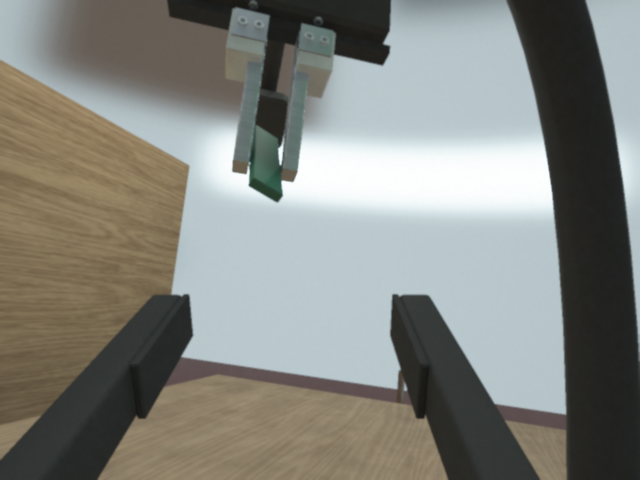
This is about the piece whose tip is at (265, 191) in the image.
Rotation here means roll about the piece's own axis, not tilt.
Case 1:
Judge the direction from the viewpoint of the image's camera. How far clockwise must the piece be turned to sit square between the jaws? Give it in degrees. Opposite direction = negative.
-24
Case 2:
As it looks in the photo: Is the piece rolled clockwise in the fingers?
yes
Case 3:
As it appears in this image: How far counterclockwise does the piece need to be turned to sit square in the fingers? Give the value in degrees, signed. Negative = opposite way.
24
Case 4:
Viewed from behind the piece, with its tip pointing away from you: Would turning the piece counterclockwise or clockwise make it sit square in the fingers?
clockwise
